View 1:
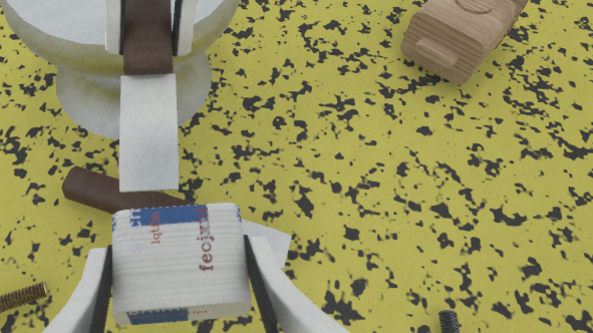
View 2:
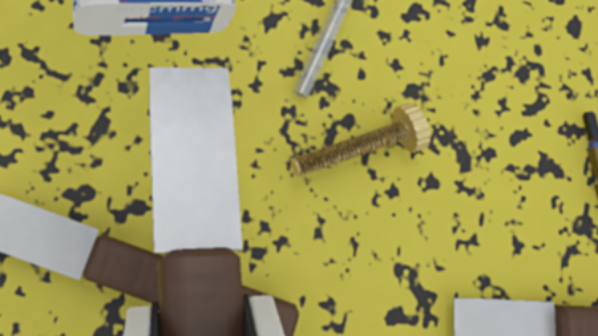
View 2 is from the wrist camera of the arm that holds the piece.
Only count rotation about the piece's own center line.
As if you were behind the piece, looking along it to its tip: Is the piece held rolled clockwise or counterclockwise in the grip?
clockwise
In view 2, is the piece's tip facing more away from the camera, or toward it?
away
